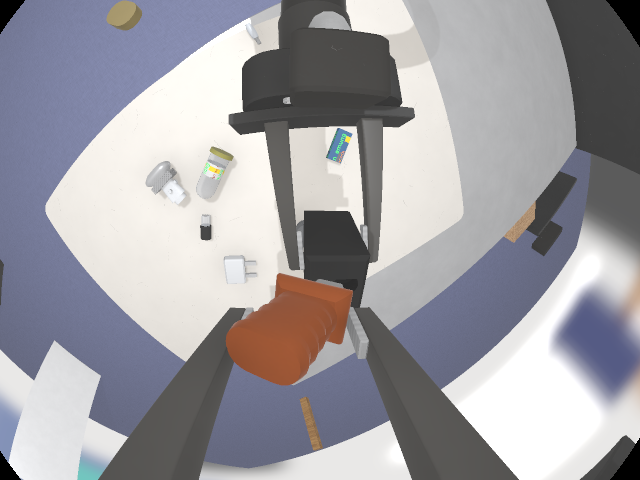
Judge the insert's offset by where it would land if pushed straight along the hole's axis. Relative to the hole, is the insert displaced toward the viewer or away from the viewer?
Toward the viewer

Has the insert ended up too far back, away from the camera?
No

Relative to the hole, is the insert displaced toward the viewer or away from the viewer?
Toward the viewer

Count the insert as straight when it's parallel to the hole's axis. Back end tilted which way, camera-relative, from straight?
Toward the camera.

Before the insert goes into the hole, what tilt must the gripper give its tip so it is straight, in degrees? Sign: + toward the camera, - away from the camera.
+27°

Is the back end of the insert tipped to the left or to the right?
left

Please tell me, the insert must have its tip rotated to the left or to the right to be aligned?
To the left.

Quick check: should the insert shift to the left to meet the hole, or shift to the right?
It should shift to the right.
